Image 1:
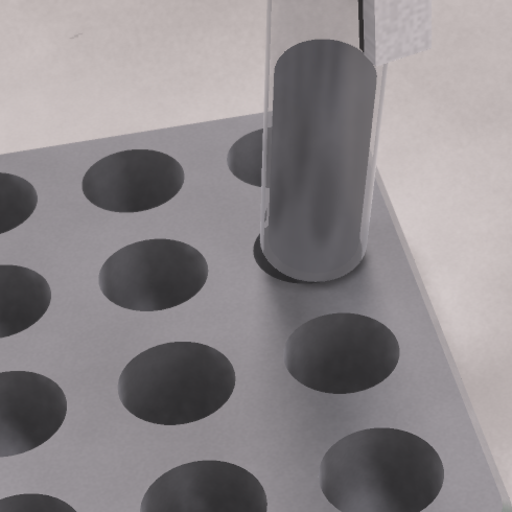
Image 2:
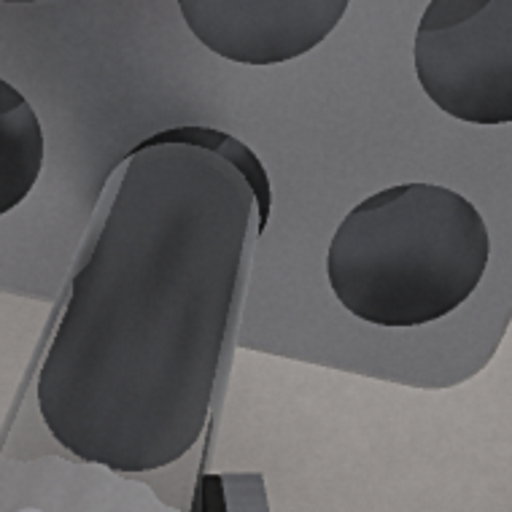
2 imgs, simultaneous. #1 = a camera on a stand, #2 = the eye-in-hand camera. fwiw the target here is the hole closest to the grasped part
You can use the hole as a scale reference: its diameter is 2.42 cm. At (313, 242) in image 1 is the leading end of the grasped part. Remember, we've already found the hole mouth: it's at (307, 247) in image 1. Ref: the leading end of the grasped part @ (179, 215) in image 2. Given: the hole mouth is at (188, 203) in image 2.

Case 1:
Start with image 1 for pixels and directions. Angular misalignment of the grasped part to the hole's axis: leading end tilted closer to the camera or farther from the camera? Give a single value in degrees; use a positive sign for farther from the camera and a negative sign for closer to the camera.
11
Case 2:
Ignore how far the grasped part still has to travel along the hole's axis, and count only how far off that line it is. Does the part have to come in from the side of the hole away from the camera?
No
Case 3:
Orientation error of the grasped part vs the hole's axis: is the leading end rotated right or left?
left
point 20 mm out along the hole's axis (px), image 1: (302, 176)
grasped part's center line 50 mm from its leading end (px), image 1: (325, 78)
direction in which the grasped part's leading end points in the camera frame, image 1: [-0.06, 0.57, 0.82]
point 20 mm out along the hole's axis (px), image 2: (199, 266)
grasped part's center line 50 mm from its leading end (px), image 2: (122, 396)
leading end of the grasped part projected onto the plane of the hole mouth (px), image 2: (177, 208)
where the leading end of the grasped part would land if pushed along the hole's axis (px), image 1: (313, 250)
